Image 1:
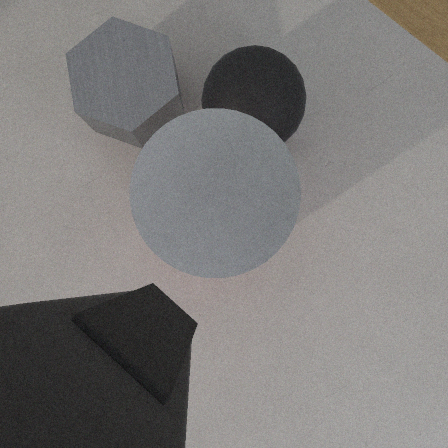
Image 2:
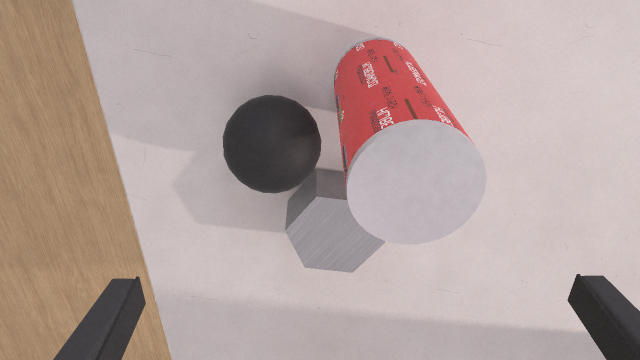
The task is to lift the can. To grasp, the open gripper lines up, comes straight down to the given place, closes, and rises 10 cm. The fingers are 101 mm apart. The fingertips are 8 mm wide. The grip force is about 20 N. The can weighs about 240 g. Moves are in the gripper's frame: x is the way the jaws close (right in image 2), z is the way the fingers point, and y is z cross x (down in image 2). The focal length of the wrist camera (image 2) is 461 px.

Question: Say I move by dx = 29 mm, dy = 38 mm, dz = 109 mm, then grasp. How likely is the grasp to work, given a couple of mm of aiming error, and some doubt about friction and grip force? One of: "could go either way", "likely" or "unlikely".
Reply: unlikely

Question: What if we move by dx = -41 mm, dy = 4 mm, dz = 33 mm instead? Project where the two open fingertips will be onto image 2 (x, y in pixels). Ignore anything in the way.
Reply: (46, 223) and (381, 222)

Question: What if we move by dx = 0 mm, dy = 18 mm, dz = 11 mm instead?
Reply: (168, 313) and (535, 310)

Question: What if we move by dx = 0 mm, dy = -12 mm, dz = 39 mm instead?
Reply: (177, 167) and (519, 165)

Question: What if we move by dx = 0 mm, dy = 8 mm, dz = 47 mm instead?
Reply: (193, 207) and (496, 205)

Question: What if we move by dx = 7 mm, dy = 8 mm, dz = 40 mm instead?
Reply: (209, 221) and (525, 219)
